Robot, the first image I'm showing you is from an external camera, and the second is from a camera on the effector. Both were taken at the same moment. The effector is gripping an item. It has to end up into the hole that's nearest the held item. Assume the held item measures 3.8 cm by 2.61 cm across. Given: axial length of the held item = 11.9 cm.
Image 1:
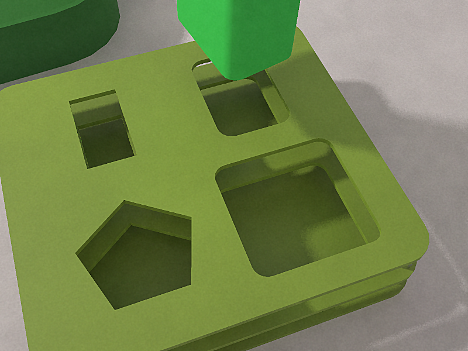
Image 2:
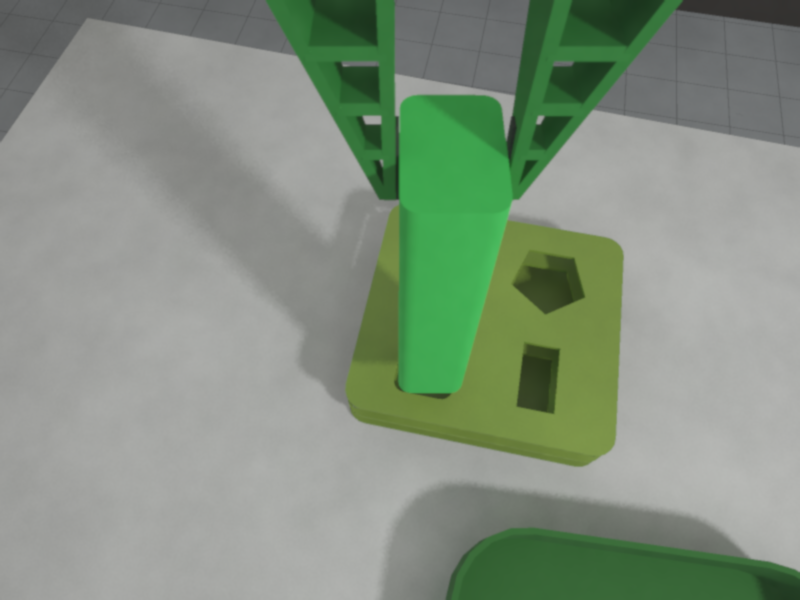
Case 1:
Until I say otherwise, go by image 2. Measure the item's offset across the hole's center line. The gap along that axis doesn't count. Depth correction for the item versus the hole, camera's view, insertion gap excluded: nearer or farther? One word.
farther
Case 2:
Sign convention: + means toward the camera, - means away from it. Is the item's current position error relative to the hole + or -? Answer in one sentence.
The error is +.
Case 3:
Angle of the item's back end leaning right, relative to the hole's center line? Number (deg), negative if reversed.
-1
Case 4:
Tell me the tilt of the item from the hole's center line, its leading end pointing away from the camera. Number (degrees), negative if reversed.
-3
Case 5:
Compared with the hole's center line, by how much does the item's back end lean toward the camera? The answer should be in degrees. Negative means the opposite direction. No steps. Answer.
-3
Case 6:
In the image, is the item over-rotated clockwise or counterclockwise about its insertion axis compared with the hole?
counterclockwise
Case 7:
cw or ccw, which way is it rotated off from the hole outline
ccw
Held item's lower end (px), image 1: (233,32)
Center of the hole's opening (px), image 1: (239,90)
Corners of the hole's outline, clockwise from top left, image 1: (188,63), (254,46), (294,119), (222,139)
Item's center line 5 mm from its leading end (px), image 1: (234,21)
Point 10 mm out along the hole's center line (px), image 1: (239,70)
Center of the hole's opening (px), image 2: (428,355)
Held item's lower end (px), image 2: (429,350)
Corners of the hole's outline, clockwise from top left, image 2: (408,312), (464,323), (450,401), (391,389)
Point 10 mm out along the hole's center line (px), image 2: (429,347)
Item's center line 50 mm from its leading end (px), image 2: (436,291)
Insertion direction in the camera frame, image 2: [-0.01, 0.44, 0.90]
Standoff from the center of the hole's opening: 0.0222 m
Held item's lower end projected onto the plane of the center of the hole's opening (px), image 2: (426,367)
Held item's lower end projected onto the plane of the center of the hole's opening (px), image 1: (233,79)
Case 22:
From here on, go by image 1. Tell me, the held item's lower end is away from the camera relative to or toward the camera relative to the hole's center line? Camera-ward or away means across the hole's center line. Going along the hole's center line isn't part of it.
Away
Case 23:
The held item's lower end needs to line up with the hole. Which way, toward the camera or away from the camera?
Toward
